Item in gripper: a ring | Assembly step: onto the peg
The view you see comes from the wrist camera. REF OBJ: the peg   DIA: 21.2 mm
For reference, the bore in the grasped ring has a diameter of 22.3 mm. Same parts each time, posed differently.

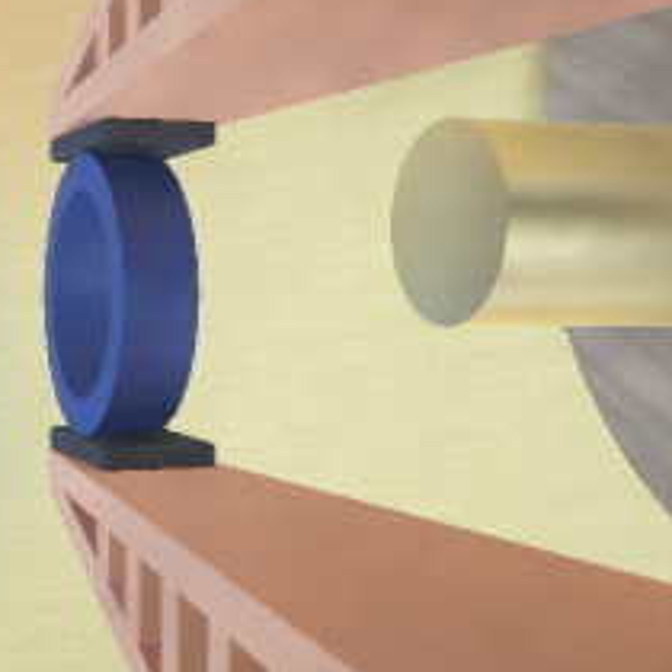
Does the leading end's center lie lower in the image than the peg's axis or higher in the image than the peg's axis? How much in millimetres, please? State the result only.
Lower, 7.7 mm
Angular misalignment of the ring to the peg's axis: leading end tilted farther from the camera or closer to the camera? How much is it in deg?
0 degrees
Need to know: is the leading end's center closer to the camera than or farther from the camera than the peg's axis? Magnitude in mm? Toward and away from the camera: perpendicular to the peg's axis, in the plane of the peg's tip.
Farther, 16.3 mm
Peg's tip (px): [444, 222]
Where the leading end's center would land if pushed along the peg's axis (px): [363, 294]
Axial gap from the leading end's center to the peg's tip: 25.7 mm

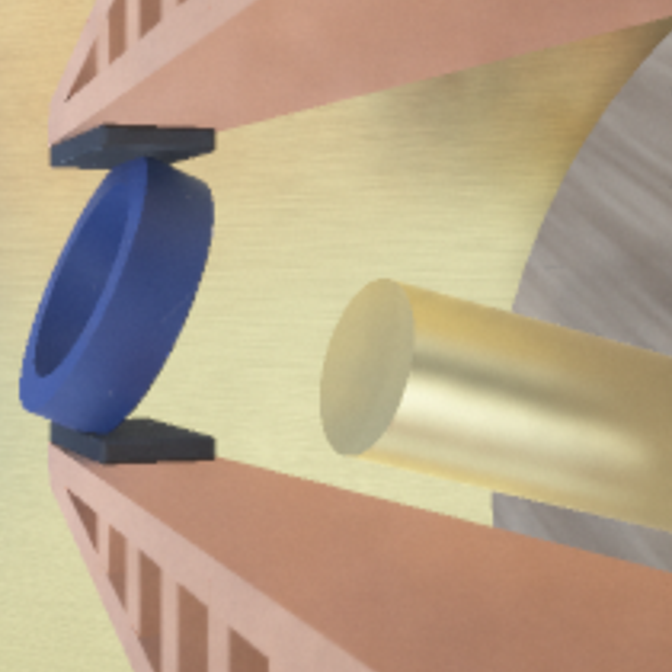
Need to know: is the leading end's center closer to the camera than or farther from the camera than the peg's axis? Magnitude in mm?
Closer, 3.5 mm
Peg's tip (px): [364, 366]
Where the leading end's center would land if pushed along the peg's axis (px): [378, 367]
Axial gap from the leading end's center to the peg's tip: 28.5 mm

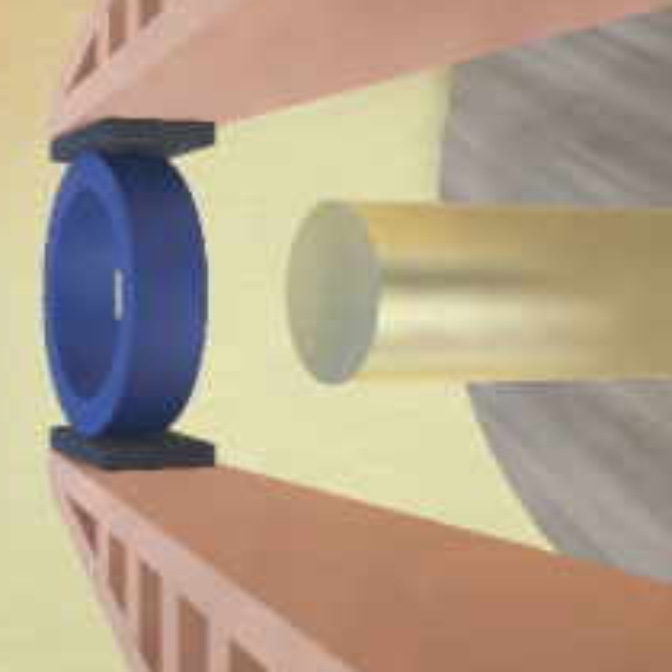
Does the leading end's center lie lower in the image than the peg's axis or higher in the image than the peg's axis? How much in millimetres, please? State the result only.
Lower, 0.2 mm
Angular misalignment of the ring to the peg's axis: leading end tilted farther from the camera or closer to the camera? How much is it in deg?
0 degrees
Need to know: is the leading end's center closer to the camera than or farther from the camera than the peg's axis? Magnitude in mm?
Closer, 0.3 mm
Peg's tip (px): [329, 292]
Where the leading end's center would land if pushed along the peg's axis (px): [331, 294]
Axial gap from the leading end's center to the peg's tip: 21.8 mm
